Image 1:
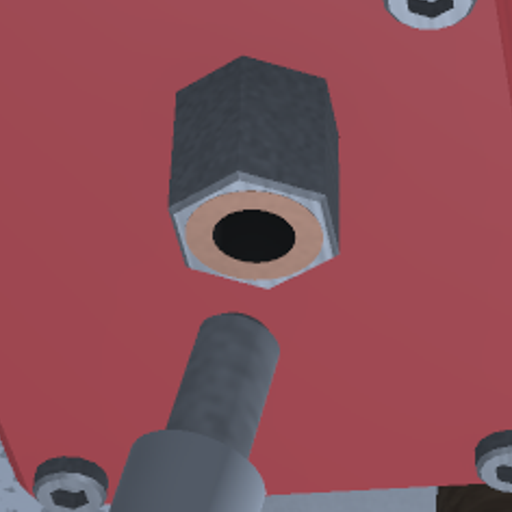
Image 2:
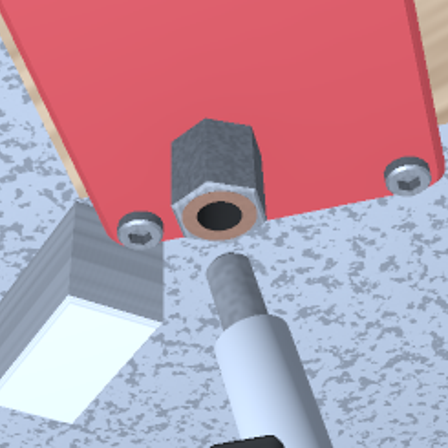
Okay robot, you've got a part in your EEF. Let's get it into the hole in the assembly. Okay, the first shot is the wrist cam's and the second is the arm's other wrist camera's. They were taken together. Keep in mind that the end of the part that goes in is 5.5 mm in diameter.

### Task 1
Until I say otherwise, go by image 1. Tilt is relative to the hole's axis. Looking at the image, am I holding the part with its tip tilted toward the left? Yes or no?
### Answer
No
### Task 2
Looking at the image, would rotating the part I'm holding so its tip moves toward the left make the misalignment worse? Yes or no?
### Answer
No
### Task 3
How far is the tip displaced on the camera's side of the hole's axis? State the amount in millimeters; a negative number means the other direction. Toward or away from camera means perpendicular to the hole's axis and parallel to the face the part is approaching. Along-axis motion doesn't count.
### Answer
0
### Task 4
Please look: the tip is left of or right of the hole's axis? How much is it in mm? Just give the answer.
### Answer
left, 1 mm
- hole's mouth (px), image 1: (253, 235)
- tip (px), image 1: (242, 331)
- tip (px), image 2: (226, 263)
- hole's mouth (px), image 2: (219, 216)
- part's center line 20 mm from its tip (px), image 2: (275, 410)
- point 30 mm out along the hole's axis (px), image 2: (229, 444)
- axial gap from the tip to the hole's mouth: 8 mm
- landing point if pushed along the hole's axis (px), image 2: (223, 213)
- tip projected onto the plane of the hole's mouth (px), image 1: (245, 239)
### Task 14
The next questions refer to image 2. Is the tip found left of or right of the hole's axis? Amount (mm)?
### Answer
right, 1 mm
